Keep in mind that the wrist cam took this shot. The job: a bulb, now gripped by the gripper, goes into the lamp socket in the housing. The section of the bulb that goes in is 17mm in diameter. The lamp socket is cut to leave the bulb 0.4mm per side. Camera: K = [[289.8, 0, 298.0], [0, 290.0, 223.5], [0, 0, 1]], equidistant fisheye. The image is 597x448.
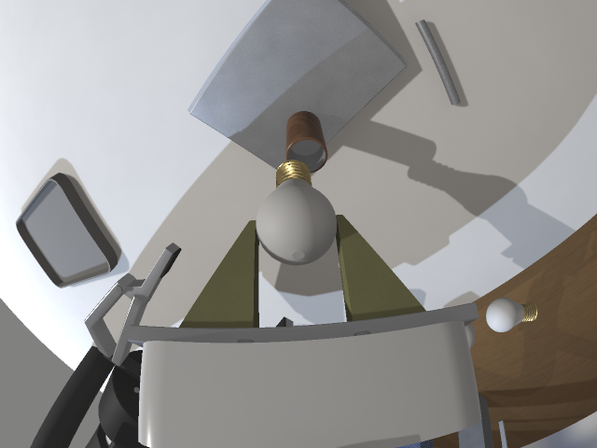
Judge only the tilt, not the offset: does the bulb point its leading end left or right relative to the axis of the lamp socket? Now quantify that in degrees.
left, 1.3°
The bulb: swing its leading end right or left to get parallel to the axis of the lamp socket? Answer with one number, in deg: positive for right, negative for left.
1.3
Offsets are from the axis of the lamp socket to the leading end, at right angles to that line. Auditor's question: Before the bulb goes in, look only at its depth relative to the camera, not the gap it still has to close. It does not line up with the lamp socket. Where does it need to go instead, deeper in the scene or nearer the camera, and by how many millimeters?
Nearer the camera, 8 mm
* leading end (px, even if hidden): (293, 173)
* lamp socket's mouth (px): (306, 156)
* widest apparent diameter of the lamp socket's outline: 37 px
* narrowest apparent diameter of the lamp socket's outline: 32 px
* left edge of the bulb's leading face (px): (277, 174)
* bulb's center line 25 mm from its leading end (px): (295, 205)
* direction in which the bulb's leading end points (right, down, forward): [-0.05, -0.69, 0.72]
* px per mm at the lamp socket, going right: 2.1
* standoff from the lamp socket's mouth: 2 mm
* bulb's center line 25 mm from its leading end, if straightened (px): (293, 204)
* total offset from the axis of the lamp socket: 11 mm
